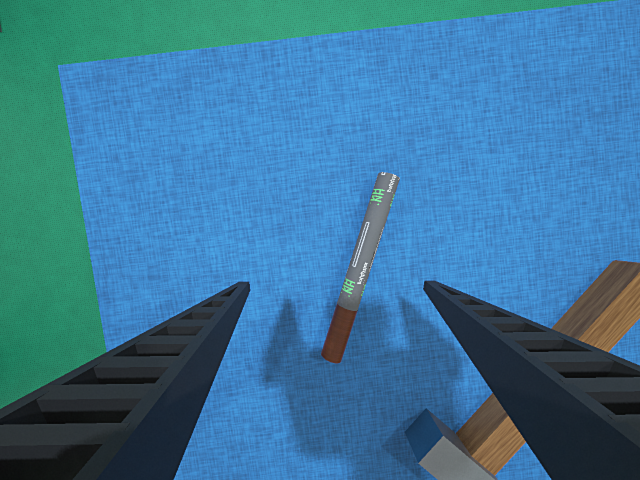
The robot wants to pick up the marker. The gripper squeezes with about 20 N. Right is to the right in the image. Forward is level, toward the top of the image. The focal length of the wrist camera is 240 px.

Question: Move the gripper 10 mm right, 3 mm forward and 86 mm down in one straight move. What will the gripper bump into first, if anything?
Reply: The table

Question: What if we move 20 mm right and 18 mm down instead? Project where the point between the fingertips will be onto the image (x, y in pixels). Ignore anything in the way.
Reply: (370, 277)

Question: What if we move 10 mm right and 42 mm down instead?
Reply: (347, 270)

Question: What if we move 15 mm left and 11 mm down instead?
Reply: (306, 280)

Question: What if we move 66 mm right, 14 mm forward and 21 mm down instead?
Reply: (452, 250)
